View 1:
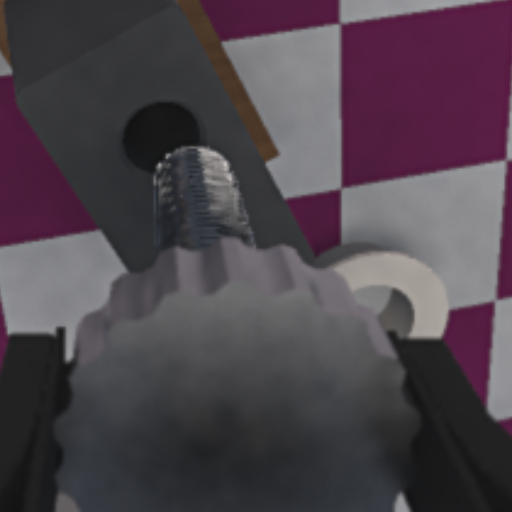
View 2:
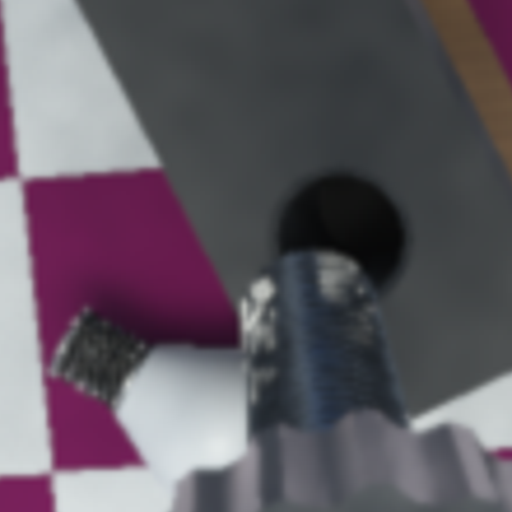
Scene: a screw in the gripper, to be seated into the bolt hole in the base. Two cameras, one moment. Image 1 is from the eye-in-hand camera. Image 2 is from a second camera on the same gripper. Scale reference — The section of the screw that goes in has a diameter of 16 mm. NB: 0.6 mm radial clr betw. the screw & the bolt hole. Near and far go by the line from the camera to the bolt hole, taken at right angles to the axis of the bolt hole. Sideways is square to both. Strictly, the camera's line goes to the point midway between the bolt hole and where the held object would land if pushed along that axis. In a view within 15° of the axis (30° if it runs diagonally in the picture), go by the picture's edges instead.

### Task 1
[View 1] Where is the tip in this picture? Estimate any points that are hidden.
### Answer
x=194, y=184

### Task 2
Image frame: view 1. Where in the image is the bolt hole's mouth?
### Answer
x=162, y=140

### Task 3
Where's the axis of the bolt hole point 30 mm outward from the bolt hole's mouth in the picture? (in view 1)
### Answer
x=191, y=209

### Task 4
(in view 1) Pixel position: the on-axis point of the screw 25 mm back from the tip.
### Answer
x=202, y=233

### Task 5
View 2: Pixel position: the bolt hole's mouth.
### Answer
x=340, y=239

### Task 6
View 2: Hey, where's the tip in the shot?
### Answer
x=310, y=312

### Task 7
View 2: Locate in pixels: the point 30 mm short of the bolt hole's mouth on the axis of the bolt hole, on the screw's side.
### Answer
x=314, y=268

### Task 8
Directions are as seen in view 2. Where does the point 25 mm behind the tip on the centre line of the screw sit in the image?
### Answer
x=322, y=392

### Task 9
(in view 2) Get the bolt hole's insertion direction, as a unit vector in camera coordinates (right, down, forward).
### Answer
[0.16, -0.11, 0.98]

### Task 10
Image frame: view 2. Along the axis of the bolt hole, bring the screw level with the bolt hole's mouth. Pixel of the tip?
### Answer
x=335, y=277

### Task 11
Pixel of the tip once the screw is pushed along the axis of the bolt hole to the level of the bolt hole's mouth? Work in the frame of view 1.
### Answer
x=165, y=118

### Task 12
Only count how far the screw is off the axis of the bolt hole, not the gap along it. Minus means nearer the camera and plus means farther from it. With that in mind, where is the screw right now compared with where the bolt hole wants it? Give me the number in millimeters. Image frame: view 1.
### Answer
-4.6 mm

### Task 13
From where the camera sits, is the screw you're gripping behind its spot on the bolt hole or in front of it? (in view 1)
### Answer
In front

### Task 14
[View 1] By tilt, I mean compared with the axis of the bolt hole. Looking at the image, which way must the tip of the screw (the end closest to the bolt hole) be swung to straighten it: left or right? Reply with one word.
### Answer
left

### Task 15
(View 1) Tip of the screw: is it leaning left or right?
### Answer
Right.

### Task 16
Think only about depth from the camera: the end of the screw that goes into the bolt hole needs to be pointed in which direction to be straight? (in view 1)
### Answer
Toward the camera

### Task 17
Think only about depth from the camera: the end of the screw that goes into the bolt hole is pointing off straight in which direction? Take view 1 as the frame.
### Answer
Away from the camera

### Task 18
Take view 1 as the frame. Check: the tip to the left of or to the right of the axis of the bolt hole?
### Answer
right

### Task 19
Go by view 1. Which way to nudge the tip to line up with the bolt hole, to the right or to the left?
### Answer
left

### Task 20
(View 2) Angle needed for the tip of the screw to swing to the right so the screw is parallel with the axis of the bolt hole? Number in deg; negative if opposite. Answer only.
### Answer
9

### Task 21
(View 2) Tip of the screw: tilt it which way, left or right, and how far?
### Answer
9° to the right

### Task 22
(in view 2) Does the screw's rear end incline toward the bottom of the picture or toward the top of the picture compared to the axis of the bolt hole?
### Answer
down

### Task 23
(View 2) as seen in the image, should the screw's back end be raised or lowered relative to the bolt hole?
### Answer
it should be raised.
